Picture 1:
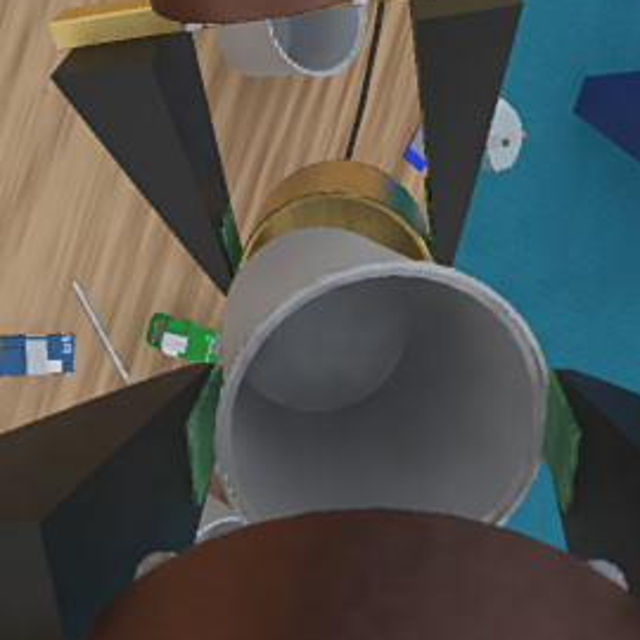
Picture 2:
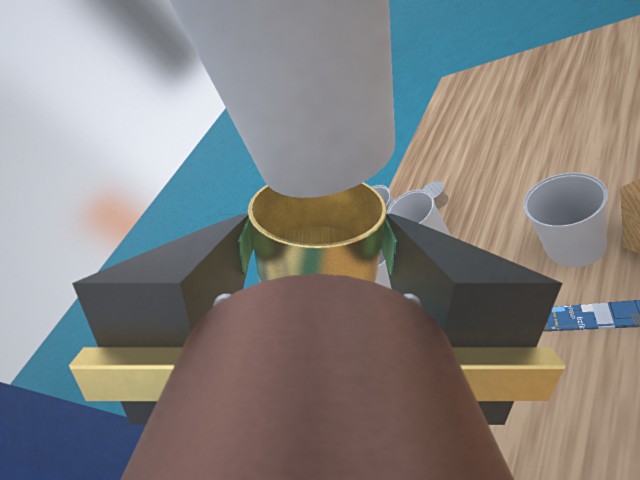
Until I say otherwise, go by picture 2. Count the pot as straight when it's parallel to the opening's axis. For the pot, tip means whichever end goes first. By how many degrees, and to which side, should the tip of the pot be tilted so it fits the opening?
14° to the left
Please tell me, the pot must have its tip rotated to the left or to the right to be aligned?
To the left.
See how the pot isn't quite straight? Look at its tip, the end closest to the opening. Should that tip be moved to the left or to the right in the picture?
Left
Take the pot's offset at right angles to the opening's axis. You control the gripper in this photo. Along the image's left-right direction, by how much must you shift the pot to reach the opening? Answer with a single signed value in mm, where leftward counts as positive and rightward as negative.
+3.0 mm
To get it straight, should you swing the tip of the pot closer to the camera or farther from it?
closer
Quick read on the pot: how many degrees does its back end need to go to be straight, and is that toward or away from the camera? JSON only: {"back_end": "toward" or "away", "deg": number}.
{"back_end": "away", "deg": 8}
